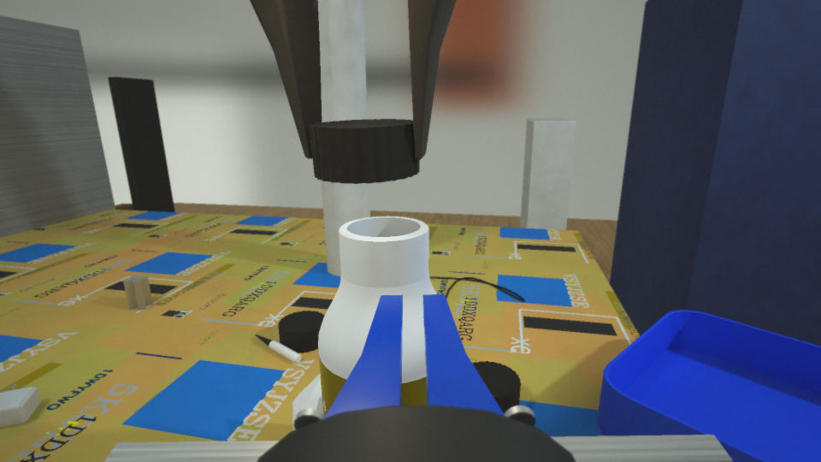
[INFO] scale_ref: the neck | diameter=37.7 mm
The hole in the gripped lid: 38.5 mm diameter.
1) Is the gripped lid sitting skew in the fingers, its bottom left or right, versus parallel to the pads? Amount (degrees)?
0°

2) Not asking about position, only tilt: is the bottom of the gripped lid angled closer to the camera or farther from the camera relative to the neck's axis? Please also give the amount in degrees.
3° farther

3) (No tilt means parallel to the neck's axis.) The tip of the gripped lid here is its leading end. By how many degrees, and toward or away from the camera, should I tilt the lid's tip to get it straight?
3 degrees, toward the camera.

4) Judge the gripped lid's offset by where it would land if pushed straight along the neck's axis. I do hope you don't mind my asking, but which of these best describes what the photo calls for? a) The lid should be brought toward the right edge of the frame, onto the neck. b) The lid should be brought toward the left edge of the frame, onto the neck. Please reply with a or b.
a

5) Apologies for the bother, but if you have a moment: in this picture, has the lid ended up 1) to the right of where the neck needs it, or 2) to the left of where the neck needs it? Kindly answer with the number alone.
2

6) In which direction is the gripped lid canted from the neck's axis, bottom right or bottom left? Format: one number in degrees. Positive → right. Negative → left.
1
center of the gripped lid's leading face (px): [367, 172]
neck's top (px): [383, 226]
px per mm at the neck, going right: 2.4
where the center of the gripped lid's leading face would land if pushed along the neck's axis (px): [369, 225]
